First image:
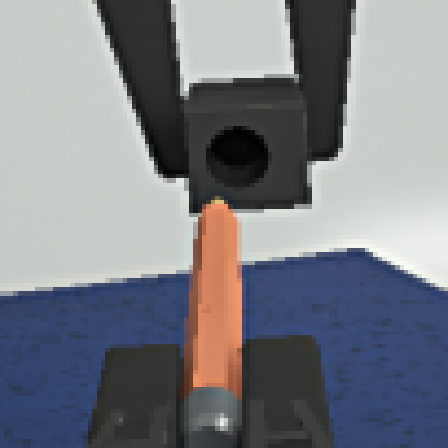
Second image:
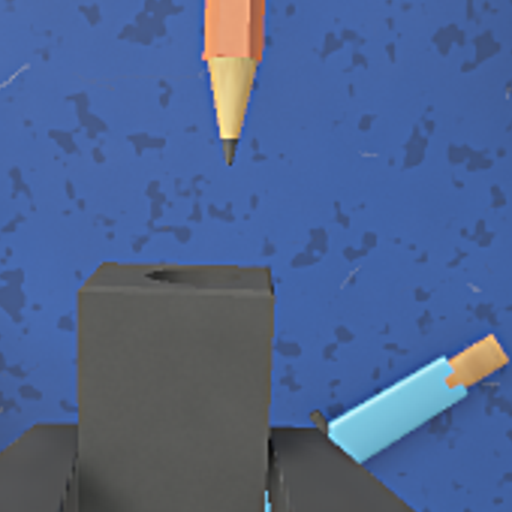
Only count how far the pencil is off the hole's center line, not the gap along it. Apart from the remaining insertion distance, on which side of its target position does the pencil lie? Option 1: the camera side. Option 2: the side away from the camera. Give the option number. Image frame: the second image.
2

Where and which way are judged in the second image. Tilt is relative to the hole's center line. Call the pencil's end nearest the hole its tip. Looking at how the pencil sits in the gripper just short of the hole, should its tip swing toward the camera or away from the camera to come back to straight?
Its tip should swing 6° away from the camera.

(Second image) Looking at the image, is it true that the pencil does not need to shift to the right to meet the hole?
Yes

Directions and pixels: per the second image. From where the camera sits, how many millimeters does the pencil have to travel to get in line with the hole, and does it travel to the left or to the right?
4.1 mm, to the left
